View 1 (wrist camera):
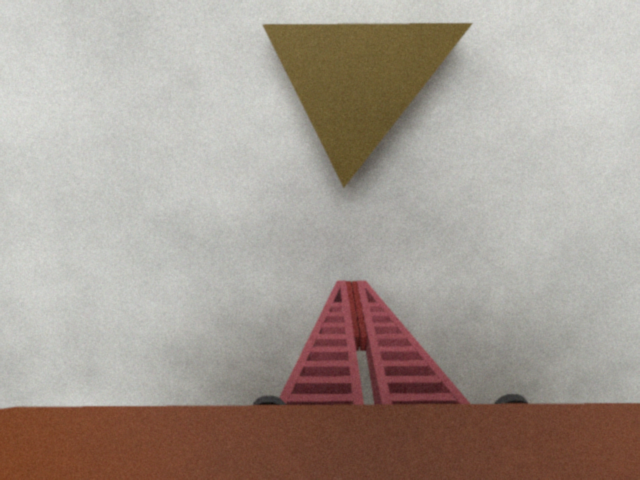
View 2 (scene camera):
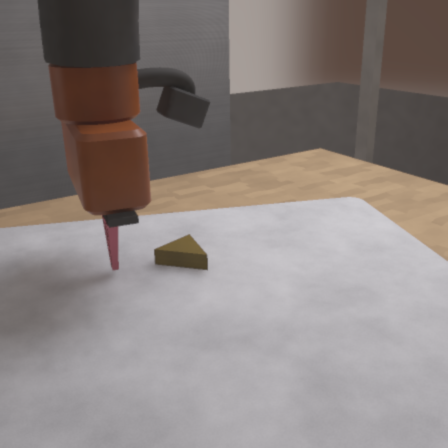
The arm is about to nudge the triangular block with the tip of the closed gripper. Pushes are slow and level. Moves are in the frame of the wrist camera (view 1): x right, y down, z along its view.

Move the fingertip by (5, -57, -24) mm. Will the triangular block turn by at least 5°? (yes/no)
no
